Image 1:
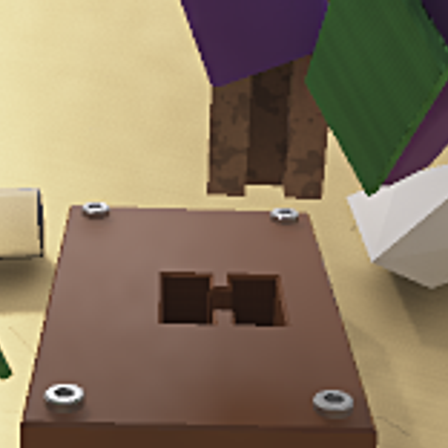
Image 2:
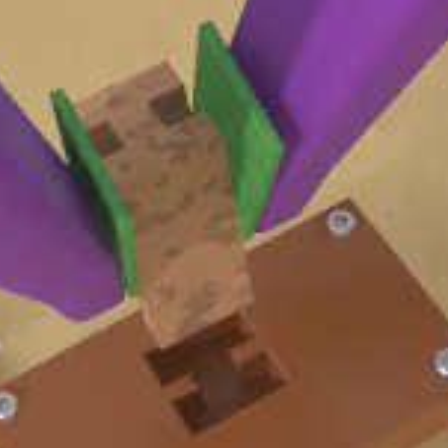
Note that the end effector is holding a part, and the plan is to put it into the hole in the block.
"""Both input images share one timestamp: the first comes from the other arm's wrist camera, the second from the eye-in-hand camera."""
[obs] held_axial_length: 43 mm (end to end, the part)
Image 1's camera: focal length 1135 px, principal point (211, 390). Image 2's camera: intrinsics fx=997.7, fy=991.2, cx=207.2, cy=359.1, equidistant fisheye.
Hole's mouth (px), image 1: (222, 297)
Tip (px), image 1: (262, 179)
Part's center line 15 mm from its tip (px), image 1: (268, 82)
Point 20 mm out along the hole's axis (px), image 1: (228, 180)
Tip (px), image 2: (185, 288)
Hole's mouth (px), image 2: (214, 366)
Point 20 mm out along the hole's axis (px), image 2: (199, 313)
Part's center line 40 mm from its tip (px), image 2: (141, 138)
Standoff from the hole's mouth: 20.4 mm
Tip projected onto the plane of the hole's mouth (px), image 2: (201, 344)
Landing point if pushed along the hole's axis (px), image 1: (254, 299)
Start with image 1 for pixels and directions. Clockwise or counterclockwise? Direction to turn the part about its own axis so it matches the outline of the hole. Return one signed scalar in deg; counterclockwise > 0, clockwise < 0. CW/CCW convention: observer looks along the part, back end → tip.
2
